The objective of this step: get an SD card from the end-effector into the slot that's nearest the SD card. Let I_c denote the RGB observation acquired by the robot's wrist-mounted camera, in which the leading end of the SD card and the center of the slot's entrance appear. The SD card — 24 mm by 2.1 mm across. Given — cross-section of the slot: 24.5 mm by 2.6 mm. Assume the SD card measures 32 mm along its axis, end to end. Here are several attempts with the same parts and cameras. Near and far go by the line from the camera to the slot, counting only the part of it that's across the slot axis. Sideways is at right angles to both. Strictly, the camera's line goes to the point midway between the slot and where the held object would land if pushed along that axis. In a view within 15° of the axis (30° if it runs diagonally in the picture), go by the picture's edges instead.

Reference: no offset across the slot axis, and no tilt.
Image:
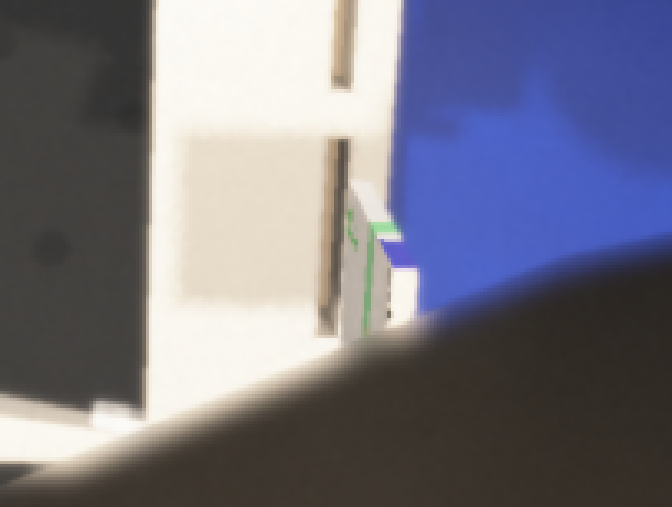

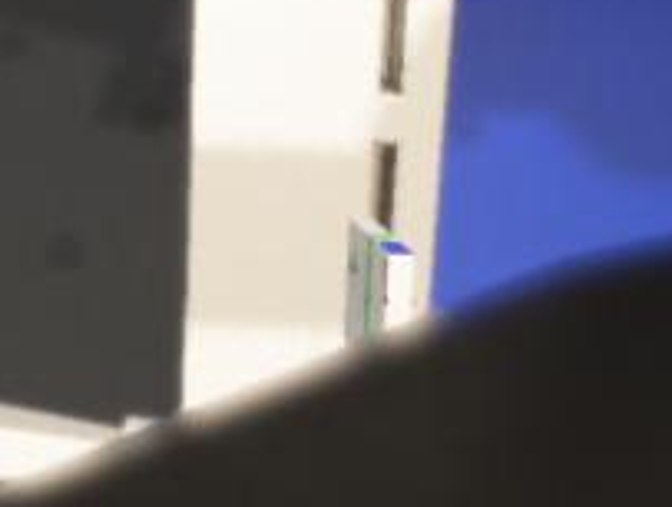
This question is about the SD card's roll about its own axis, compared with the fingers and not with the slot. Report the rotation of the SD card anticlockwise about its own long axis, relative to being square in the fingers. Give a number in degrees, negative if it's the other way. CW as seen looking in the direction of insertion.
0

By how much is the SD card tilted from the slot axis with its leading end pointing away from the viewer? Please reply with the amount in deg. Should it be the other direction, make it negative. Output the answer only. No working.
+8

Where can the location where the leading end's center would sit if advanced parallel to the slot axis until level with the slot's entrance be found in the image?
(341, 293)

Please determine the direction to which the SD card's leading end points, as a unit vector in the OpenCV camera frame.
[-0.01, -0.13, 0.99]

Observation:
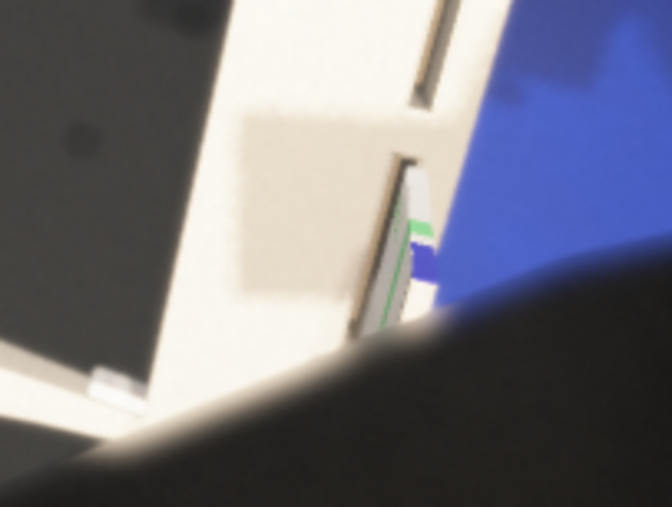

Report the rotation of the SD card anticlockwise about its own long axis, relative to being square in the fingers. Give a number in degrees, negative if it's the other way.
-10

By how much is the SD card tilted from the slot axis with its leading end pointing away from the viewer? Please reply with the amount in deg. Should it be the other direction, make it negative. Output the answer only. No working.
+1

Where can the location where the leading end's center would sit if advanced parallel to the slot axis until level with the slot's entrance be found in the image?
(383, 246)

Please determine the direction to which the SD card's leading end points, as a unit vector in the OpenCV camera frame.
[0.11, -0.35, 0.93]

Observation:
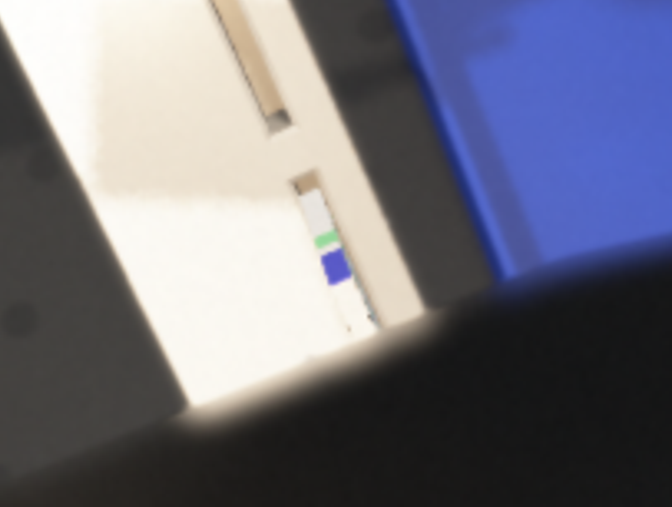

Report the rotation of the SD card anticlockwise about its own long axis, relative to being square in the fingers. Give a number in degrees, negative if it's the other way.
+27

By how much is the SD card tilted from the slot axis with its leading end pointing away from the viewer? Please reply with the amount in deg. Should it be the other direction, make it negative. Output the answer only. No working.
0

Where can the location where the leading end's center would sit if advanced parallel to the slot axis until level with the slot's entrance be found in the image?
(349, 279)

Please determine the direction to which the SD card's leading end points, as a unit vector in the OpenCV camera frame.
[-0.01, -0.28, 0.96]

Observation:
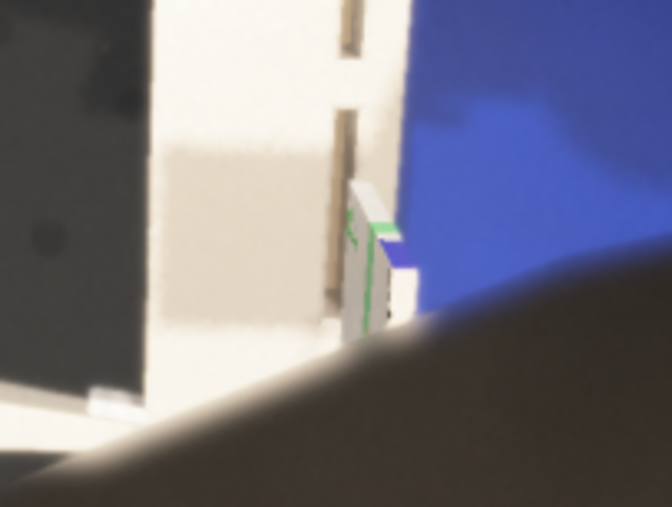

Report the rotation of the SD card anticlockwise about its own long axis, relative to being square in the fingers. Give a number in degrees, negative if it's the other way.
0

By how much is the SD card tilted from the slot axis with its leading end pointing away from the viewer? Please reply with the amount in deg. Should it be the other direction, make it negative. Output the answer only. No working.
0

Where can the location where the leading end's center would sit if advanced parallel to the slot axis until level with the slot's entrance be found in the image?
(339, 258)

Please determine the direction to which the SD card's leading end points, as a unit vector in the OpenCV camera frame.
[-0.02, -0.28, 0.96]

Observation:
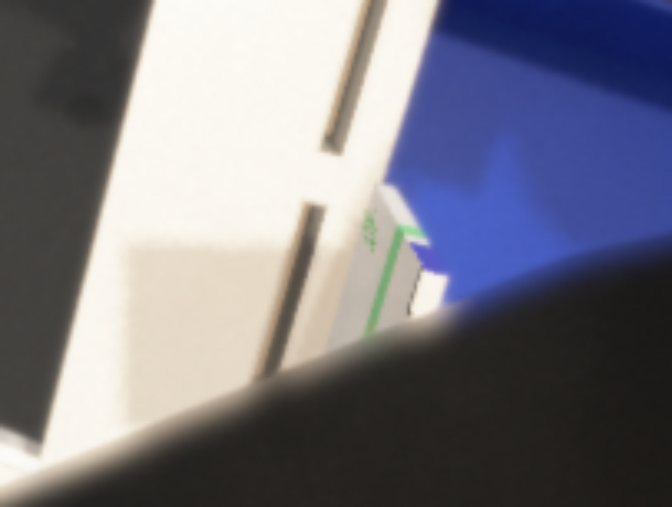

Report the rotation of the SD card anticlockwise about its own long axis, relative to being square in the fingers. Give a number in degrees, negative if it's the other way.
-13

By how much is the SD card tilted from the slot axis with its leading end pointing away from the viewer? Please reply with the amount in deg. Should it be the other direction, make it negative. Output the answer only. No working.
0

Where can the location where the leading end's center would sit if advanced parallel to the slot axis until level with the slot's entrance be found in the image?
(348, 283)

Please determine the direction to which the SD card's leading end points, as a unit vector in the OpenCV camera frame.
[-0.02, -0.28, 0.96]

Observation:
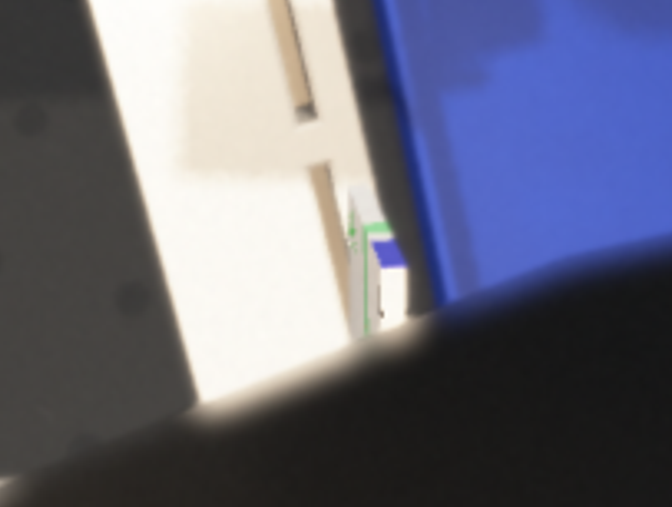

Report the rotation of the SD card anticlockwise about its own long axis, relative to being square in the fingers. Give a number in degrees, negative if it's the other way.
+4

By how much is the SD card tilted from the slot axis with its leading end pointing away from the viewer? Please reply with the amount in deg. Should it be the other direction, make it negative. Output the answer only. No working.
+1

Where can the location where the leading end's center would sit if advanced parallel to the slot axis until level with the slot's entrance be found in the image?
(332, 227)

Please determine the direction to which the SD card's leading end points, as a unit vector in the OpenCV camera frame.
[0.01, -0.26, 0.96]

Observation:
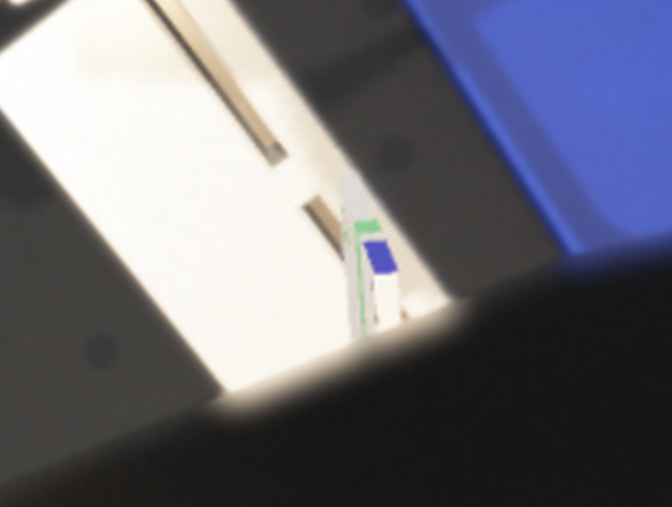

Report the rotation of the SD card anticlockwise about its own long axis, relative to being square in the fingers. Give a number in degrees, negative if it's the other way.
+8

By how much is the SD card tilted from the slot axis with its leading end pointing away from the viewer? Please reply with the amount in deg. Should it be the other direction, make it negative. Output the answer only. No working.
-1

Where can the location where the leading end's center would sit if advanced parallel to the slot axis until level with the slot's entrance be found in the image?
(338, 240)

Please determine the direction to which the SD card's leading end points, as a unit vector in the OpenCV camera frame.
[-0.01, -0.31, 0.95]
